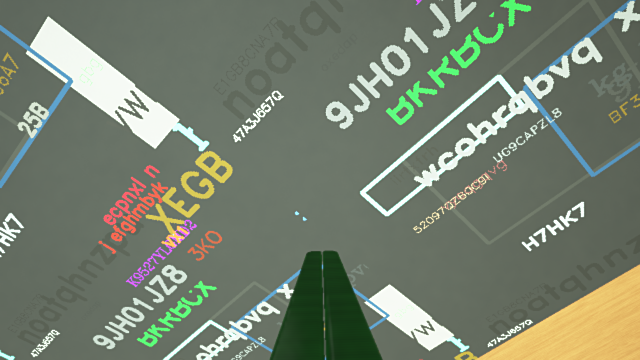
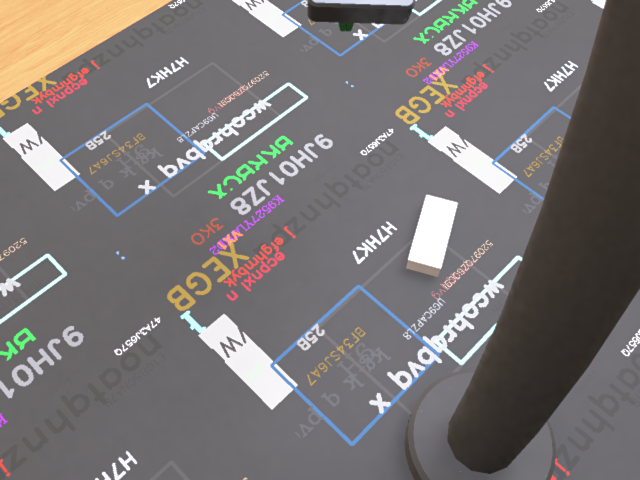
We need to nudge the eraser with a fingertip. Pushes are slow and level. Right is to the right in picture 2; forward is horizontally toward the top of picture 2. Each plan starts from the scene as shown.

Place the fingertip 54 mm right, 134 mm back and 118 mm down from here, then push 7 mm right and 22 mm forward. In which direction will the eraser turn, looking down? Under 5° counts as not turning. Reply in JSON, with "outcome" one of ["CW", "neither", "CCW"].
{"outcome": "neither"}

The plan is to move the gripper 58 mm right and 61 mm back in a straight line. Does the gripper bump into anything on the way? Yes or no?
No

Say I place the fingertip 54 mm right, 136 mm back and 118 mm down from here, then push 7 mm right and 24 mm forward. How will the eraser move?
It slides along with almost no turn.

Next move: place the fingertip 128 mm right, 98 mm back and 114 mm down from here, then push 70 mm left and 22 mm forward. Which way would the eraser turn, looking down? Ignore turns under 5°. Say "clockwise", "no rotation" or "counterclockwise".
counterclockwise

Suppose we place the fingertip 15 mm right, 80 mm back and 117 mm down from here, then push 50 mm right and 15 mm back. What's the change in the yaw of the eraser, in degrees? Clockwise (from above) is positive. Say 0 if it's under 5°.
-25

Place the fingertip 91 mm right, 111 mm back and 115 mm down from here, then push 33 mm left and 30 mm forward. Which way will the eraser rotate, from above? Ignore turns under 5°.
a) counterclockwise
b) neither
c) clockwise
c

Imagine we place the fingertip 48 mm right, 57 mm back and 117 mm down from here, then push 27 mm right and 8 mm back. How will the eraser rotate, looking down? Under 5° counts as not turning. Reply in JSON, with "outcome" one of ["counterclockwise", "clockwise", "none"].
{"outcome": "clockwise"}
